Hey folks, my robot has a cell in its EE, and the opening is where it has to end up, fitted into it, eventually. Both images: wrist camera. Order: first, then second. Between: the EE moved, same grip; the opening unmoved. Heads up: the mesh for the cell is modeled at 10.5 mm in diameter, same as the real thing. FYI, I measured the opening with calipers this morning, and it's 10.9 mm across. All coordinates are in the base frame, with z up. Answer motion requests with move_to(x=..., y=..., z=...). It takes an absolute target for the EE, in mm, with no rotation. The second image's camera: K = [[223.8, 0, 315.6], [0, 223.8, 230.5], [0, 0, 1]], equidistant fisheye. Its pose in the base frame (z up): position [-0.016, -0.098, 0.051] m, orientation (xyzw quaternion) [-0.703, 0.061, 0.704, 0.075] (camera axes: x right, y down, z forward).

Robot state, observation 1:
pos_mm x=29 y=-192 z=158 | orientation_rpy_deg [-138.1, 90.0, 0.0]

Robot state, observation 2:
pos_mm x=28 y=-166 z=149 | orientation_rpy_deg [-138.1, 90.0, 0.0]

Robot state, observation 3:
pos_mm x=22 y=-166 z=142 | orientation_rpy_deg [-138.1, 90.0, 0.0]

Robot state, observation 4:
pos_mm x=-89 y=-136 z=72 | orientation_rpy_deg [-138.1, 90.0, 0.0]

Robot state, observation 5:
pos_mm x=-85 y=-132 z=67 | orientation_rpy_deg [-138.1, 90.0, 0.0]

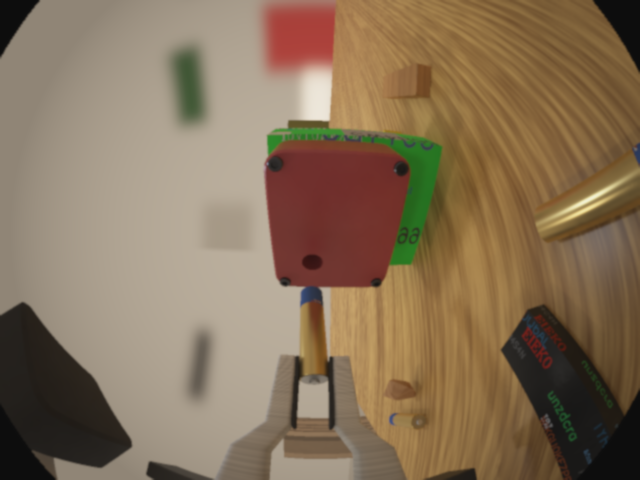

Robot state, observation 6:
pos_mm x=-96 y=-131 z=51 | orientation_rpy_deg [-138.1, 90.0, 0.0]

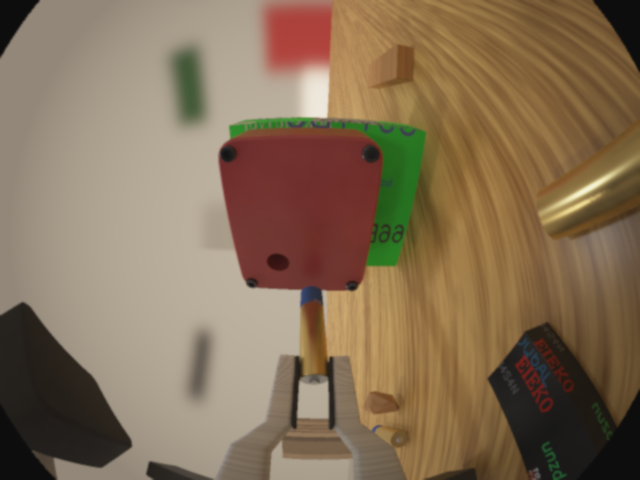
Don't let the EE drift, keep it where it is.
move_to(x=-96, y=-131, z=51)
